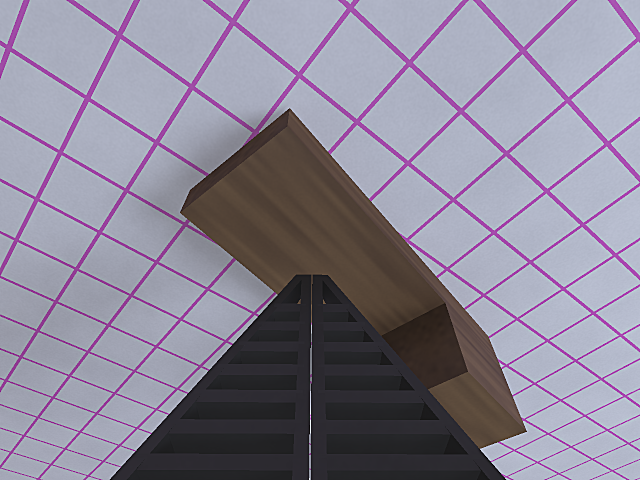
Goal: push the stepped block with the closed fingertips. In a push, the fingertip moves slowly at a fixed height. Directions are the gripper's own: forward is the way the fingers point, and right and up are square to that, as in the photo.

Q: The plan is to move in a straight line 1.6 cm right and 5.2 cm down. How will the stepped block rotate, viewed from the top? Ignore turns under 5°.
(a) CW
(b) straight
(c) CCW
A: c

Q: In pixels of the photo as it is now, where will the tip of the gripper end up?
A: (358, 400)

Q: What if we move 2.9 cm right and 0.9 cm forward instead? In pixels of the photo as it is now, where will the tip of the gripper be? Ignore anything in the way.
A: (418, 261)

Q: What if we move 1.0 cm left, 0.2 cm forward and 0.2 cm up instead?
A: (271, 271)

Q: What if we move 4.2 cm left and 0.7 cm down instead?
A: (154, 298)
